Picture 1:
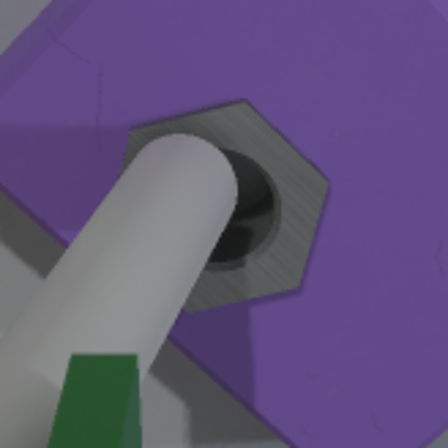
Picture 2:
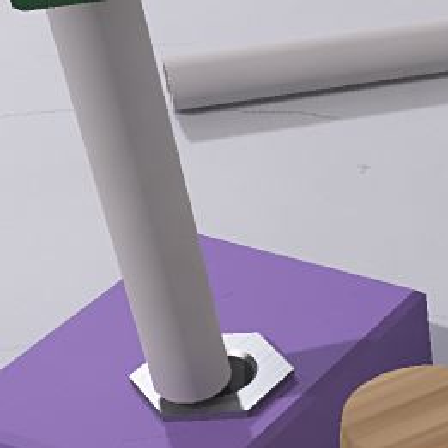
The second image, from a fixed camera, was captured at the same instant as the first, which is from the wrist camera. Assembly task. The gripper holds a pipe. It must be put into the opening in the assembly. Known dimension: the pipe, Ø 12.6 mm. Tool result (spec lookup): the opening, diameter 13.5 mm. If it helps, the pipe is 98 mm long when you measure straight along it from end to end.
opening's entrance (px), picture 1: (216, 210)
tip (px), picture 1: (182, 188)
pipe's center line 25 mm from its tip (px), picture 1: (135, 261)
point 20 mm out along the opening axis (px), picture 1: (204, 280)
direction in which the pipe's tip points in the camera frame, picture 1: [0.13, -0.42, 0.90]
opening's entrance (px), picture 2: (211, 372)
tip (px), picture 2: (191, 377)
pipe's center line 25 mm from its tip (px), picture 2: (159, 255)
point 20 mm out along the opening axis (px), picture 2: (193, 268)
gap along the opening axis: 2 mm
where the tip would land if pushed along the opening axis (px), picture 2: (193, 388)
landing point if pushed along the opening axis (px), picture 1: (183, 181)
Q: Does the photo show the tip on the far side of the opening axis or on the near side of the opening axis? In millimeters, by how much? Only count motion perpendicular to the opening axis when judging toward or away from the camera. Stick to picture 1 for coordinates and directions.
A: 3 mm to the near side
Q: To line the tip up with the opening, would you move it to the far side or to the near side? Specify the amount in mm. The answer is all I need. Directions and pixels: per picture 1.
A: 3 mm to the far side
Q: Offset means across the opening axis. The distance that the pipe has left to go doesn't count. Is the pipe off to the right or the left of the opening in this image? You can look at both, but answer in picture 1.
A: The left
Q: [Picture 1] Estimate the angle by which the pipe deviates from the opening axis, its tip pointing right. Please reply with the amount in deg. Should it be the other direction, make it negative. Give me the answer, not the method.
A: 7
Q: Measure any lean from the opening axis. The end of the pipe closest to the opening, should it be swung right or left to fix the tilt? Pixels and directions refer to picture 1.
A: It should be swung left.
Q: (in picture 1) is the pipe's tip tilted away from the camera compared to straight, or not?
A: yes
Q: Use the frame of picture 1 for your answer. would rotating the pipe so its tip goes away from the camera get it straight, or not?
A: no
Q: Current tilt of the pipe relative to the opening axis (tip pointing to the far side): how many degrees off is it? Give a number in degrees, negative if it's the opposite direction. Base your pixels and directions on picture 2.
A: 7
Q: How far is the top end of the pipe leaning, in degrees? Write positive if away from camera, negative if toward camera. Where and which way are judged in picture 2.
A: -7°
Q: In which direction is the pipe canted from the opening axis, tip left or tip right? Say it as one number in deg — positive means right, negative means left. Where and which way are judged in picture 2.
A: 3
